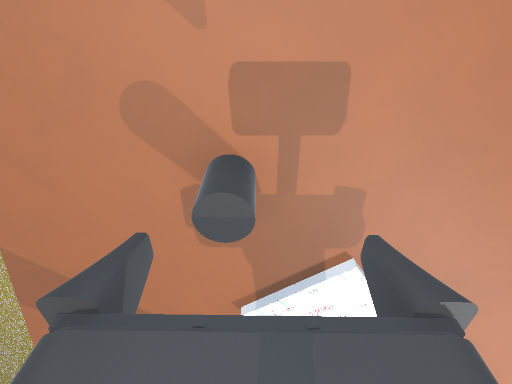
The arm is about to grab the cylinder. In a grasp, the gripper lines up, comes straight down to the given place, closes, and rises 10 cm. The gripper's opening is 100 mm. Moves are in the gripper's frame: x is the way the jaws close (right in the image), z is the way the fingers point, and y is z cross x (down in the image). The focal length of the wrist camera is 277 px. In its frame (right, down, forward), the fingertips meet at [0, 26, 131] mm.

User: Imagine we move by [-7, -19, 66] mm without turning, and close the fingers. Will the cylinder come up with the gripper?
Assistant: No.
